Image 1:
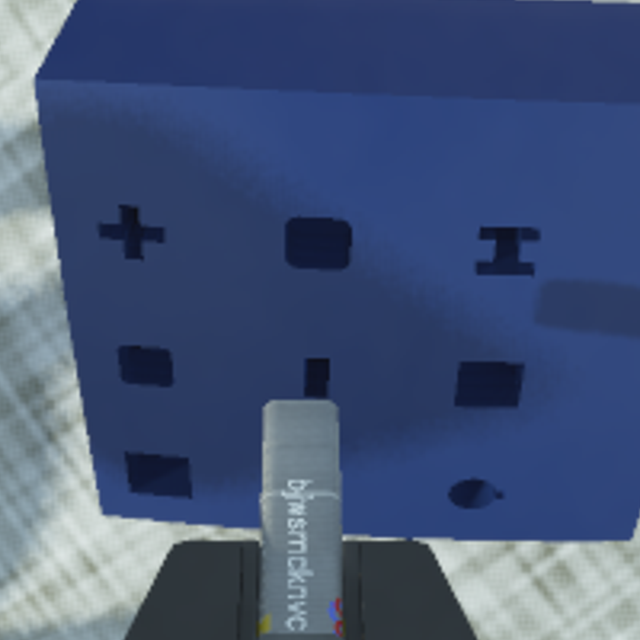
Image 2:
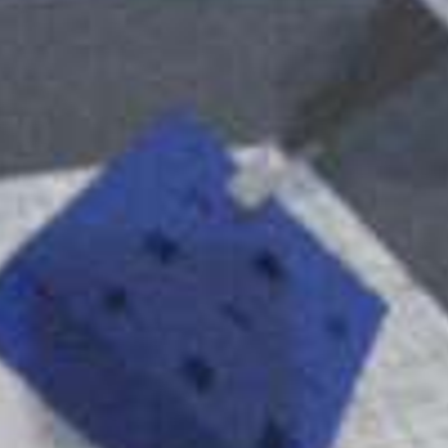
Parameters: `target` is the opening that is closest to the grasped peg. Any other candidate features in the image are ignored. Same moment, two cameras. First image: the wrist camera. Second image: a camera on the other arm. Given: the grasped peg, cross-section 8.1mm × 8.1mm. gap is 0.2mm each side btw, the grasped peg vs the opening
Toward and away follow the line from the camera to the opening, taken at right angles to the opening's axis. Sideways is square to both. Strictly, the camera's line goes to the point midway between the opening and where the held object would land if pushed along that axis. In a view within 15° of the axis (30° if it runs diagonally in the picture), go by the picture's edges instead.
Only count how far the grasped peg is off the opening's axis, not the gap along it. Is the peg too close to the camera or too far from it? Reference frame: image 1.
Too far

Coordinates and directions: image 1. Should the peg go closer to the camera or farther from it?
Closer

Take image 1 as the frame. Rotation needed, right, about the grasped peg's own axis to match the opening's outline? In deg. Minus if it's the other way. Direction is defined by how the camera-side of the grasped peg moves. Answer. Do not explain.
-1.2

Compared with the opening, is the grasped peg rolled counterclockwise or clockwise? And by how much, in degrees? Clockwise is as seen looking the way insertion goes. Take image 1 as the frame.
clockwise, 1.2 deg

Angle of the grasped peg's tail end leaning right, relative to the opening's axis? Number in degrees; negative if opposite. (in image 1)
4.8

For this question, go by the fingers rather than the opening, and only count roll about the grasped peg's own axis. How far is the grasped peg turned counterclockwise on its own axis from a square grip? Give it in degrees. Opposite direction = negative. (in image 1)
-1.2

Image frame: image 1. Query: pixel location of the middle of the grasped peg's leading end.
x=300, y=424

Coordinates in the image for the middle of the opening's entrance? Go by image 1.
x=317, y=244

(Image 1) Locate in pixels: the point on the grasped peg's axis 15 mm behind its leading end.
x=300, y=530

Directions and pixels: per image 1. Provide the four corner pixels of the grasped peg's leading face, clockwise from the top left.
x=264, y=399, x=338, y=400, x=335, y=447, x=264, y=446

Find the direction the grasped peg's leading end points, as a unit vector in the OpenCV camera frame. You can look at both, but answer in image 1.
[0.00, -0.49, 0.87]

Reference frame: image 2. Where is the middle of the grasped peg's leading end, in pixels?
x=244, y=191

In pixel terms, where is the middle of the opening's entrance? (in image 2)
x=161, y=246

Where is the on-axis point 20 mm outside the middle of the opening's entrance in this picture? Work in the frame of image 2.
x=210, y=196

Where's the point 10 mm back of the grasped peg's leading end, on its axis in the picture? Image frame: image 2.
x=273, y=163

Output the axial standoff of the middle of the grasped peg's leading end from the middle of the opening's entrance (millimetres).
27 mm

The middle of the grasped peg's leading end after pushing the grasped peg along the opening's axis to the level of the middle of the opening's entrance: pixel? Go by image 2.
x=176, y=259

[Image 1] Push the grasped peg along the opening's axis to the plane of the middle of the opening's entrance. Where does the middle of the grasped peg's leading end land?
x=317, y=272
